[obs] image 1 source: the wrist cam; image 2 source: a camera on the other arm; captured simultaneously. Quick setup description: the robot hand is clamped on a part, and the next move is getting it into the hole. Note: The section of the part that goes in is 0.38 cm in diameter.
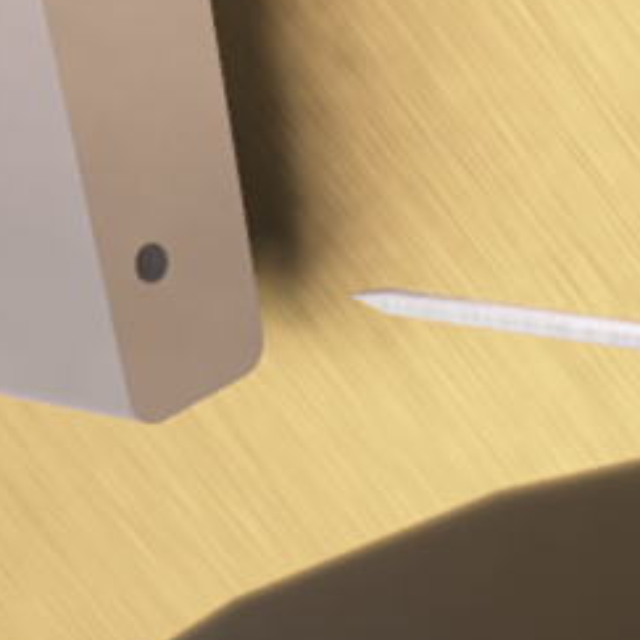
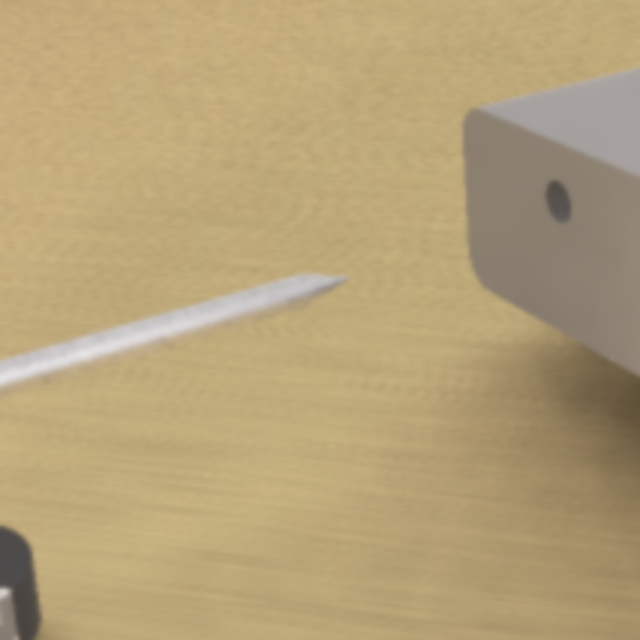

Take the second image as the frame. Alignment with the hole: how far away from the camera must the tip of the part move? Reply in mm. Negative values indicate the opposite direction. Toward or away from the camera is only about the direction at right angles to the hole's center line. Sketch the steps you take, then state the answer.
The second image: tip at (346,278), hole at (558,202)
The first image: tip at (354,294), hole at (151,263)
Let g be the gap along the axis, d the offset away from the second image's camera, and s the offset downward in the second image
s ≈ 1.7 mm
In the second image it looks 25.7 mm out along the axis: 0.84 g + 0.54 d = 25.7
In the first image it looks 0.4 mm across the axis (down is positive): 0.66 d - 0.75 s = 0.4
Solving: g = 29.0 mm, d = 2.5 mm
Final answer: -2.5
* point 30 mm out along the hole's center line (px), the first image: (348,290)
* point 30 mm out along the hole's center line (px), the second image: (342,264)
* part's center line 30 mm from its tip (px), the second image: (96,351)
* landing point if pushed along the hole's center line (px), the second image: (551,218)
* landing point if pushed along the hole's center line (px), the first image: (169,269)
